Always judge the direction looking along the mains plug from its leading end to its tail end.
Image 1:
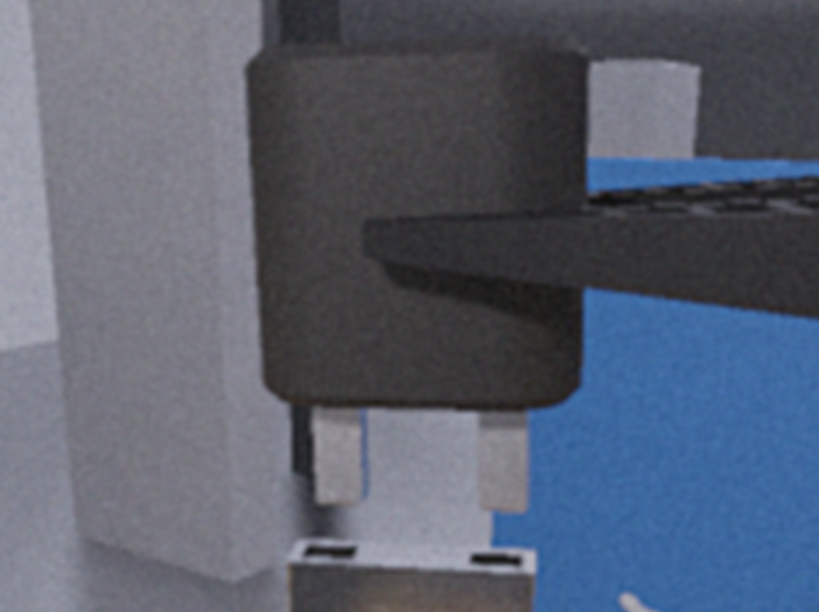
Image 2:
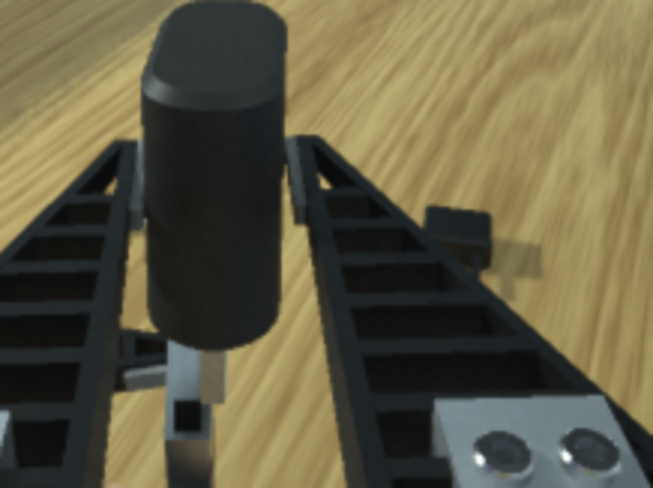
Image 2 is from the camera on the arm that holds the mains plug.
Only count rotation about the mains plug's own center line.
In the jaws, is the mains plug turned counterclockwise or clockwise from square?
counterclockwise
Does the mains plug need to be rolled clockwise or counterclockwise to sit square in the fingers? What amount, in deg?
clockwise, 5°
